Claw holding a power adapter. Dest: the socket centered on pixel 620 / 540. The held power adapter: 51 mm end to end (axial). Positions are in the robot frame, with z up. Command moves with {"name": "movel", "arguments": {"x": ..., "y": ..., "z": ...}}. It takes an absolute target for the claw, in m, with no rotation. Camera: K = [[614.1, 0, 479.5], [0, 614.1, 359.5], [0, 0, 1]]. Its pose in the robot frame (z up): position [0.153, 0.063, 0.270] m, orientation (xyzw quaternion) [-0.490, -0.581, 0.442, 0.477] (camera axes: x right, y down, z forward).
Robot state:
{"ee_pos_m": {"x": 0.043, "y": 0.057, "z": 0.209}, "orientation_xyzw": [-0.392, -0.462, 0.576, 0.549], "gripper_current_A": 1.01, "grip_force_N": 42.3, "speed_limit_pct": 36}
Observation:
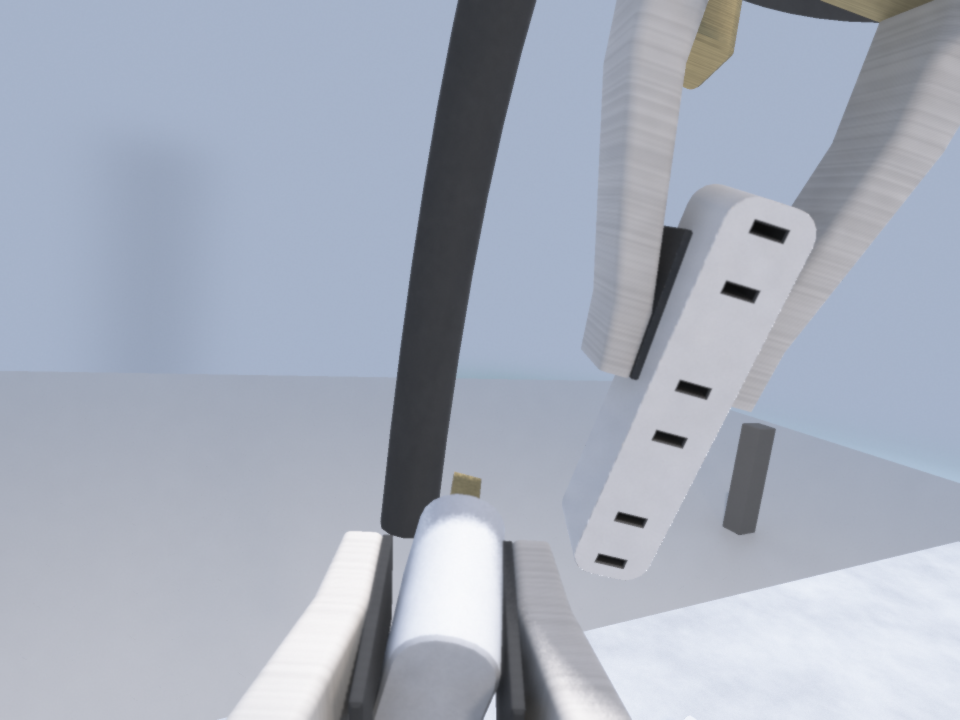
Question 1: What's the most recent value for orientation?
[-0.392, -0.462, 0.576, 0.549]
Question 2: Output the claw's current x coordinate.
0.043
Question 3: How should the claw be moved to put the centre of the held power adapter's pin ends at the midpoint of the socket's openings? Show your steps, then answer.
Now at {"x": 0.043, "y": 0.057, "z": 0.209}
Move by {"x": -0.007, "y": 0.039, "z": -0.008}
x: 0.043 - 0.007 = 0.036
y: 0.057 + 0.039 = 0.096
z: 0.209 - 0.008 = 0.201
So: {"name": "movel", "arguments": {"x": 0.036, "y": 0.096, "z": 0.201}}
